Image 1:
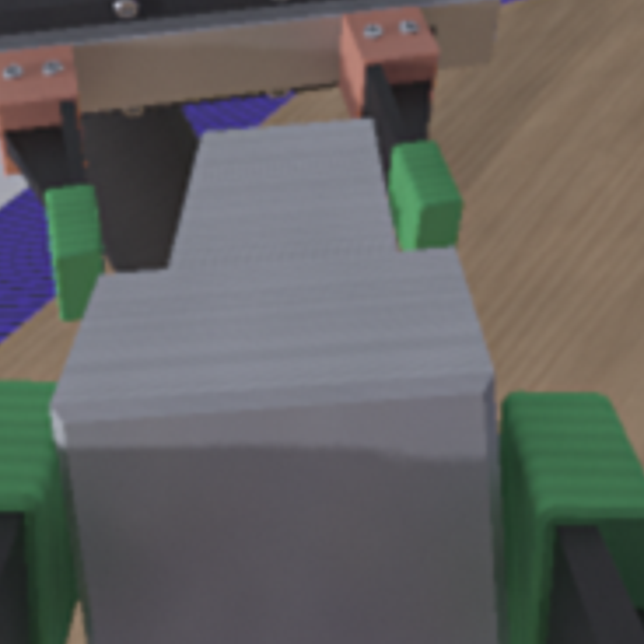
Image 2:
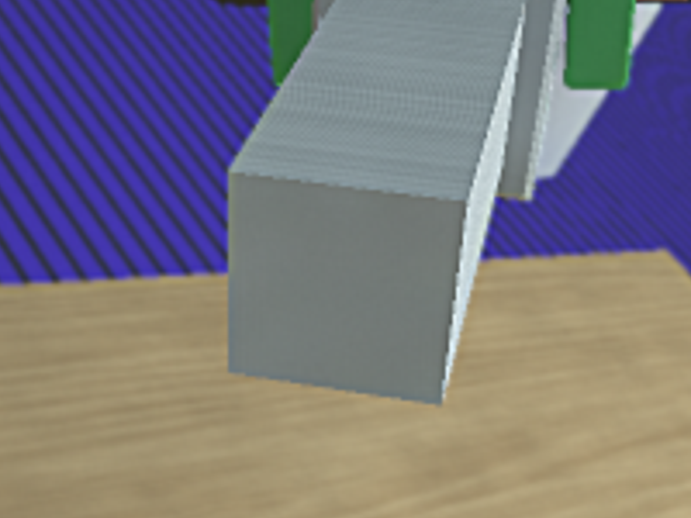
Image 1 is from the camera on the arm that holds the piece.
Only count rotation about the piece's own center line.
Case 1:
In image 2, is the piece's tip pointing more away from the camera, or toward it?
Toward

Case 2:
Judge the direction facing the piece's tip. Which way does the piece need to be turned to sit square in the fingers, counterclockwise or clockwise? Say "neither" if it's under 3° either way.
Counterclockwise

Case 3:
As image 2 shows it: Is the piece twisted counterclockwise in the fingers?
No
